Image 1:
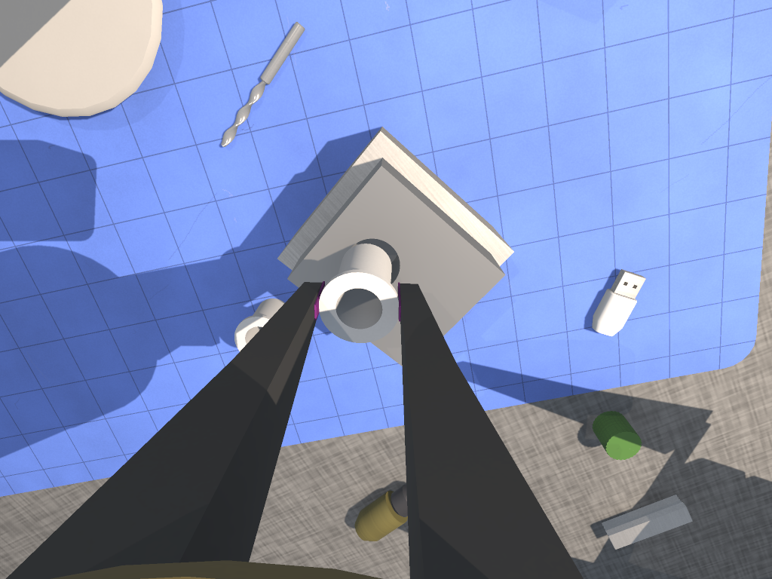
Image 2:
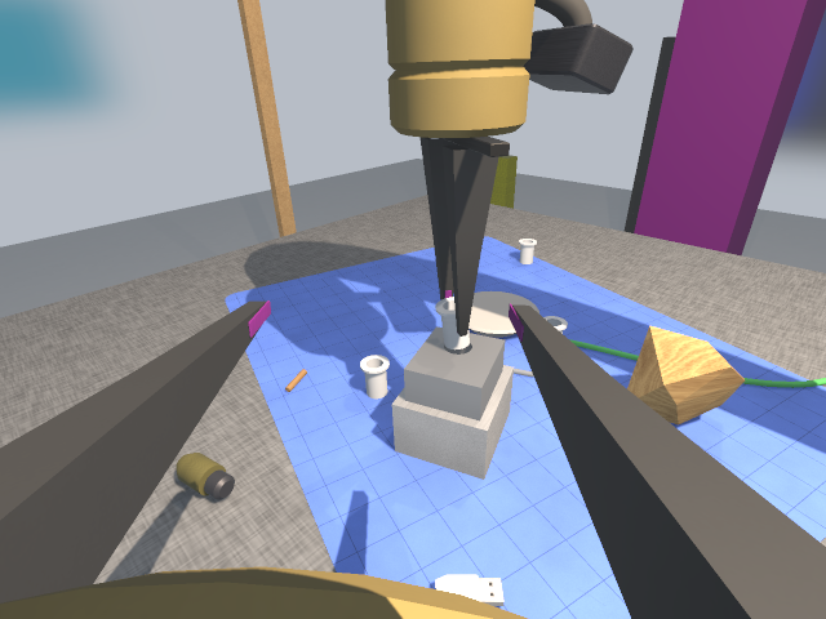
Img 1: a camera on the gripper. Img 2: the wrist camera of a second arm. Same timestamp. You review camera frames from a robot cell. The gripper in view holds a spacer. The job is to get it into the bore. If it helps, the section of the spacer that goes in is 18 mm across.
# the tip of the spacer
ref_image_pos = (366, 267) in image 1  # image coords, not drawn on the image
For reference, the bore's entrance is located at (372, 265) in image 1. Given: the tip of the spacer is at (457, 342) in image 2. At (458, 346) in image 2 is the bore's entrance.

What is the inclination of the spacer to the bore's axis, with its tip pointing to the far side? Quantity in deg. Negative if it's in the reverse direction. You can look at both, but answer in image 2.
0.7

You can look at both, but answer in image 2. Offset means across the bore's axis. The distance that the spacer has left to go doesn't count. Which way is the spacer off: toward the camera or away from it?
Away from the camera, 1.9 mm.

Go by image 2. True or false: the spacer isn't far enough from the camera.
False
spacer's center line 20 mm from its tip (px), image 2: (454, 318)
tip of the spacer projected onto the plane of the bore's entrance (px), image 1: (366, 265)
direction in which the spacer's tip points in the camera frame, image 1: [0.04, -0.46, 0.89]
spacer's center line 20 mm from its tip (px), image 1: (361, 293)
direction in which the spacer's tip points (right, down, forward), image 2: [0.13, 0.87, 0.47]
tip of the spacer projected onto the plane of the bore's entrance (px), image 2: (456, 344)
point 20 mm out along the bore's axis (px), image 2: (458, 321)
